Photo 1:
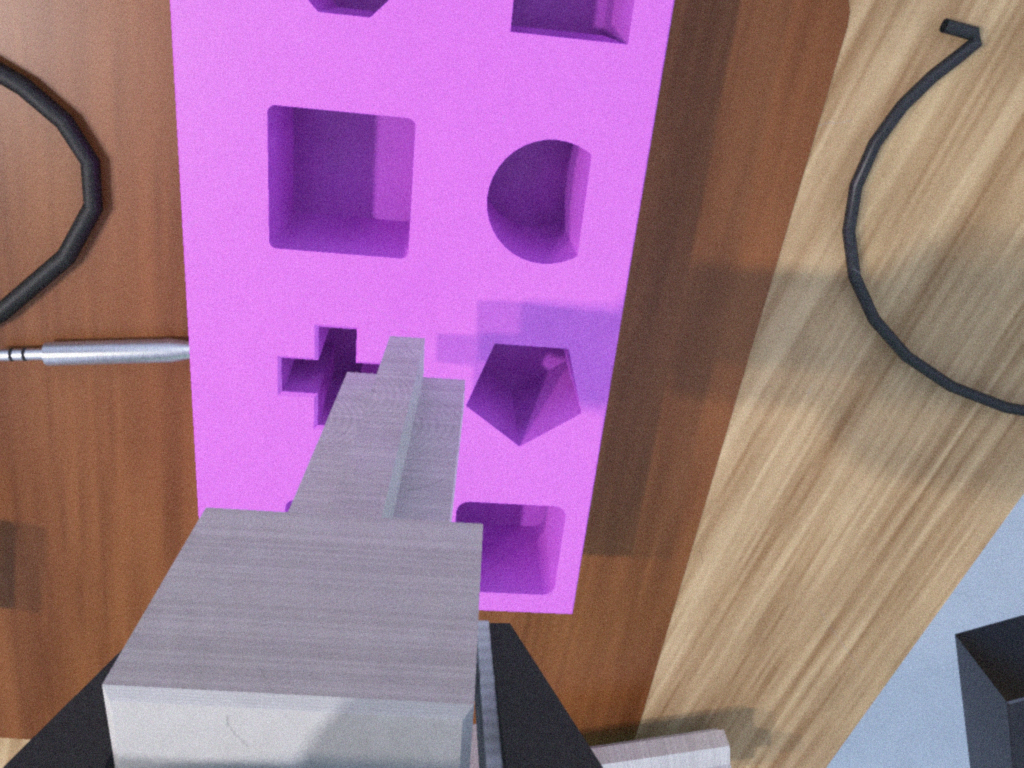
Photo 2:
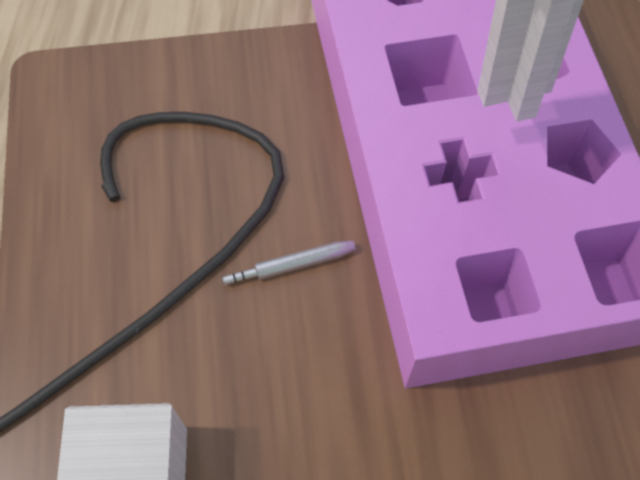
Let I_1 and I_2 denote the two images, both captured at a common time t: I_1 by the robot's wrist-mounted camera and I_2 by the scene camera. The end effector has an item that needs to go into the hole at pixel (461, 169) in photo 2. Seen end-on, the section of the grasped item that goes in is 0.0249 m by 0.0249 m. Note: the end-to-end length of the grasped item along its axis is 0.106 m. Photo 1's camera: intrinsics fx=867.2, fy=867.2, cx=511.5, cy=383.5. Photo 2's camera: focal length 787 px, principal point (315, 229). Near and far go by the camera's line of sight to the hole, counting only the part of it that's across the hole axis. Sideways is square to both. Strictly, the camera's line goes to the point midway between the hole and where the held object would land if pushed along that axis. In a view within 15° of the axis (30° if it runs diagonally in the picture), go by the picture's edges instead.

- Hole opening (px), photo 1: (336, 379)
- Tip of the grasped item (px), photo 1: (406, 391)
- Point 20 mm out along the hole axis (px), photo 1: (325, 416)
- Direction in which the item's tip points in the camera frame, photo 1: [0.00, -0.41, 0.91]
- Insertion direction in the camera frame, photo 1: [-0.06, -0.42, 0.90]
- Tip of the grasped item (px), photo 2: (514, 91)
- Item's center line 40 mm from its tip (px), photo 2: (535, 14)
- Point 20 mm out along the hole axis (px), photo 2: (470, 140)
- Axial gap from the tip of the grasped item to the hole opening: 29 mm
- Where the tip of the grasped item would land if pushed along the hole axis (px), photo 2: (497, 136)
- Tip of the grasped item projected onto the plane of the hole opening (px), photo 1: (411, 340)
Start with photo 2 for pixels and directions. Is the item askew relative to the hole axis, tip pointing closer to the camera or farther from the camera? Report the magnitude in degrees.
Farther, 2 degrees
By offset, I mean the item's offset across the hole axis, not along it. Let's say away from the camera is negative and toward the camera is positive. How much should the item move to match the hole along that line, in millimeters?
+19 mm
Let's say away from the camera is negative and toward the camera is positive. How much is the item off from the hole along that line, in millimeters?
-19 mm
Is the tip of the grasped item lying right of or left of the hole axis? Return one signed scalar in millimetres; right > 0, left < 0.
9
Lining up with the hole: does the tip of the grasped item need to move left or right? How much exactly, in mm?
Left, 9 mm
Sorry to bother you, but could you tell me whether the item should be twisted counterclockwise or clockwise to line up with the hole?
Clockwise
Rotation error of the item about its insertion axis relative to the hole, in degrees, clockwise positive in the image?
-2
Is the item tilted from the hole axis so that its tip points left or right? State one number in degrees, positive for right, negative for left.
3
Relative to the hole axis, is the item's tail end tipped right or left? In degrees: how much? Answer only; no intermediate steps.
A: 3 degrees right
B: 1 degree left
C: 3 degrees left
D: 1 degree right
C
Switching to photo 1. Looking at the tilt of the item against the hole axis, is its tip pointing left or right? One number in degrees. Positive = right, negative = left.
3
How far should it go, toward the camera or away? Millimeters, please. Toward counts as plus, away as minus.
-14 mm
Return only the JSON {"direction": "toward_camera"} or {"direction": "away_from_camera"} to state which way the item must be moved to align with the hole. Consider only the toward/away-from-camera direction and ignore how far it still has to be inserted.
{"direction": "away_from_camera"}
